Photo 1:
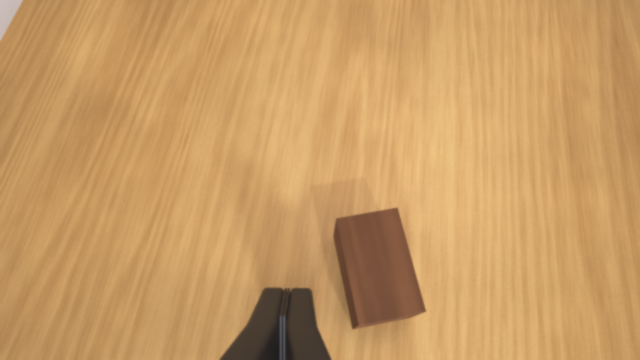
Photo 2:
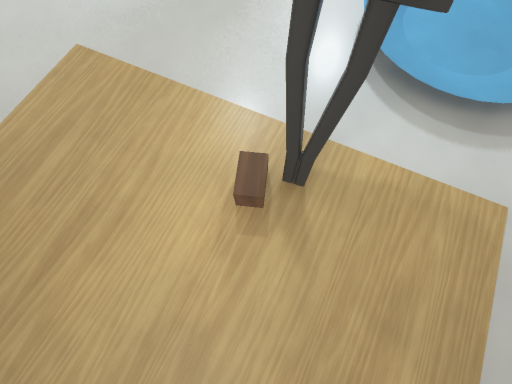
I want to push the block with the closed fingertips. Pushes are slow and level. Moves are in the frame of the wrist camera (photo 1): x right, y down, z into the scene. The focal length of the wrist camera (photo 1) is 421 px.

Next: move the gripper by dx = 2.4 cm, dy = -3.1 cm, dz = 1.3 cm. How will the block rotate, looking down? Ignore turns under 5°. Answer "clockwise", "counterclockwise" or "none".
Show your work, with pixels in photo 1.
The push goes from (287, 313) to (350, 223).
In photo 1, it goes mostly up.
The center of mass is at (374, 269).
The push's line passes left of the center of mass.
Pushing up, left of the center of mass, turns it clockwise.
Answer: clockwise

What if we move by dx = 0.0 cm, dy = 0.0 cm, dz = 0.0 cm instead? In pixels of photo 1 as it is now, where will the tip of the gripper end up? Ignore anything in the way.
(286, 313)

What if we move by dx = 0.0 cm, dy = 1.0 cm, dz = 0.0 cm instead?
(286, 339)
